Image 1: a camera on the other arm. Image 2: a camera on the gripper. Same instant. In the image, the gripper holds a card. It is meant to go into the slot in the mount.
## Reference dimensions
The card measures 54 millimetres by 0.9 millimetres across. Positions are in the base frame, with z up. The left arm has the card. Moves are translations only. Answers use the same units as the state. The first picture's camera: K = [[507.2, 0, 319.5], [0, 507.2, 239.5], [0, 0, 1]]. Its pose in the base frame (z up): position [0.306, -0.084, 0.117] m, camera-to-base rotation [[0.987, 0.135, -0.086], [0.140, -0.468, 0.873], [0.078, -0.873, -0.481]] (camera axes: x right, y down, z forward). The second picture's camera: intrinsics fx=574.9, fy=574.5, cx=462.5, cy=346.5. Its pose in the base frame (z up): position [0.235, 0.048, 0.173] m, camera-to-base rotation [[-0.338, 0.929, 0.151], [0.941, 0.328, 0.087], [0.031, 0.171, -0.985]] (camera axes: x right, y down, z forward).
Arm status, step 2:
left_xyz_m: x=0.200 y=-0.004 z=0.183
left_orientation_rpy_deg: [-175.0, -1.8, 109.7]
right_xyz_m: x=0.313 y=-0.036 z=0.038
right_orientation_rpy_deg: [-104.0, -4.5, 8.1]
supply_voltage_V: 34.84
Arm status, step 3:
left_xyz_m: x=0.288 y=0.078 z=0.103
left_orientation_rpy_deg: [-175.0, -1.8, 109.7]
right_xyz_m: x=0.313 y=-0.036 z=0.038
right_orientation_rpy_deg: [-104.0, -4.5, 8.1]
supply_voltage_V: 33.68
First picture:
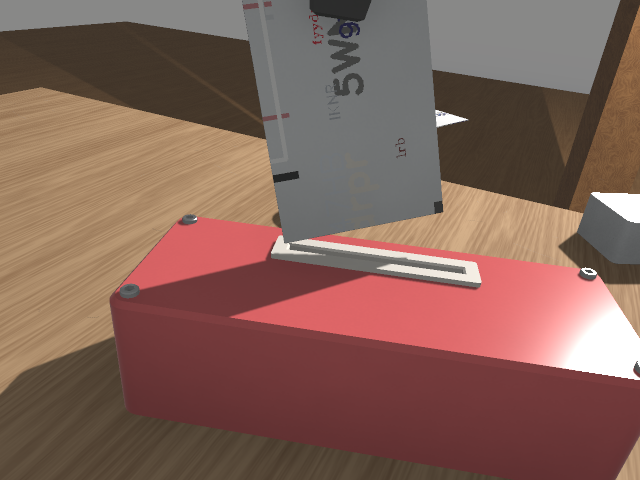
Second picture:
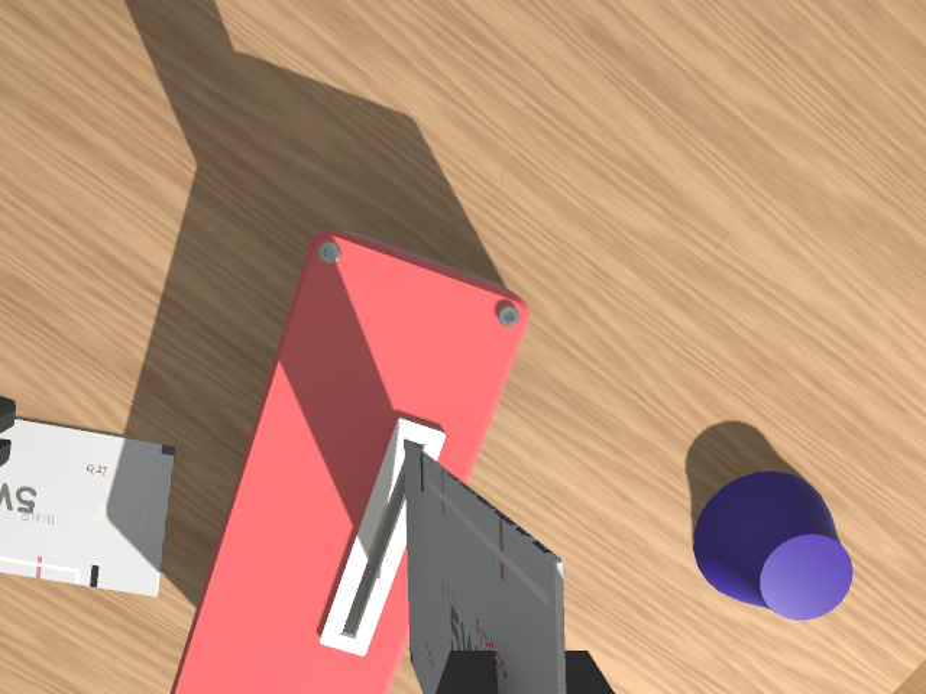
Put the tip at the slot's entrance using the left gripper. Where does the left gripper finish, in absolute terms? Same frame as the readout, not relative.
x=0.292 y=0.072 z=0.096
